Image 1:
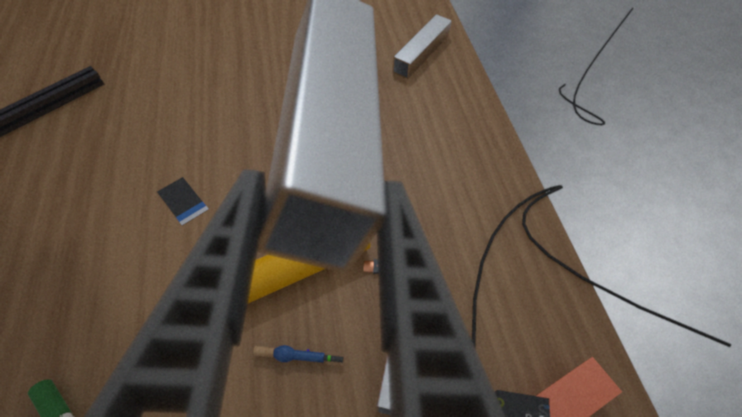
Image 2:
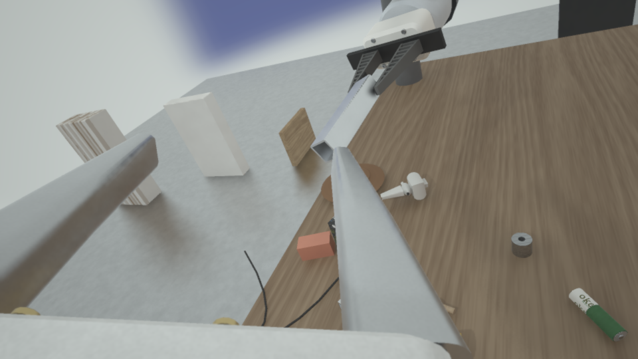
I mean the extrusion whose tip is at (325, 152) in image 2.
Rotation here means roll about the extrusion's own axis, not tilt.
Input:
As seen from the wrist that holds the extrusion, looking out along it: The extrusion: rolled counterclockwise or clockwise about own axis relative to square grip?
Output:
Clockwise

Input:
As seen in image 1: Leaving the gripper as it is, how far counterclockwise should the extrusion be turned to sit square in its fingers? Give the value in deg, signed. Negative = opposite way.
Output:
17

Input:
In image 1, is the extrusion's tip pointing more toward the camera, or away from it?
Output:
Away

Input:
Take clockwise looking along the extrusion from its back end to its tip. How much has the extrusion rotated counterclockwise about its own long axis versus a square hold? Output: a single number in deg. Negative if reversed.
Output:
-17

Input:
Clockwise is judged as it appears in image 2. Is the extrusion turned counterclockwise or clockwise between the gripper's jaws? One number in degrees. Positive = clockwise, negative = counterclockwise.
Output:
-17
